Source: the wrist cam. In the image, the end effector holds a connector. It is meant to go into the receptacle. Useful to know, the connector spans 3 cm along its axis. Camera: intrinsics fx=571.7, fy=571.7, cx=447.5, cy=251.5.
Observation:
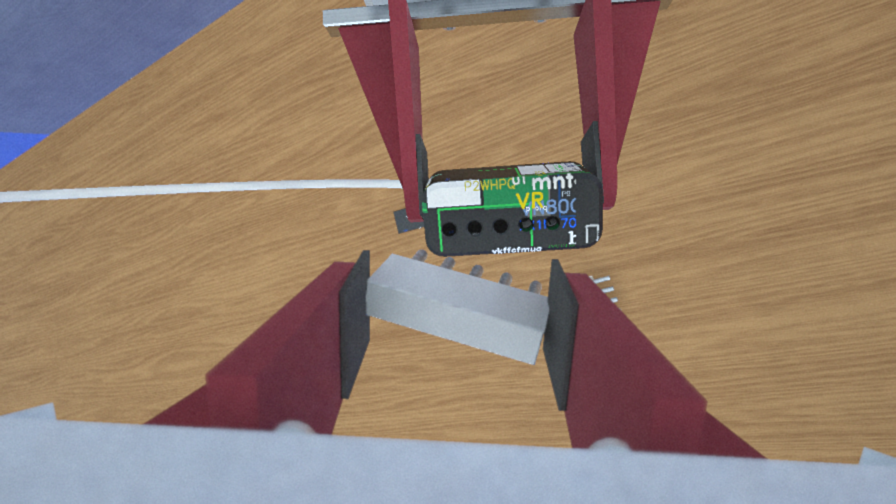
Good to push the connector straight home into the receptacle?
Not yet. Tilt the connector's tail end 13° right and 3° closer to the camera, pivoting on its leading end. Twist it 15° counterclockwise, as seen from its tail end. Shift the connector 7.9 mm right and 4.7 mm closer to the camera. Then guide it straight in.
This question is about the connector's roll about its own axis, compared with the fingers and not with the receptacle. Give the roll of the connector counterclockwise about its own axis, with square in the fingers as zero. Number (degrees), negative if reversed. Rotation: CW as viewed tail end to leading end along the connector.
-8
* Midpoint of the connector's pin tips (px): (478, 270)
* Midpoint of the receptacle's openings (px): (500, 226)
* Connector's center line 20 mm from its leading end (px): (460, 302)
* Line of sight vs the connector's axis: 26°
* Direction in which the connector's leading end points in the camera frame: [0.26, -0.36, 0.89]
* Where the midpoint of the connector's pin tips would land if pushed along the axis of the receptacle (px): (476, 244)
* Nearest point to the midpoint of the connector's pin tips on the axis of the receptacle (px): (505, 250)
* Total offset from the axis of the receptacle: 9.2 mm
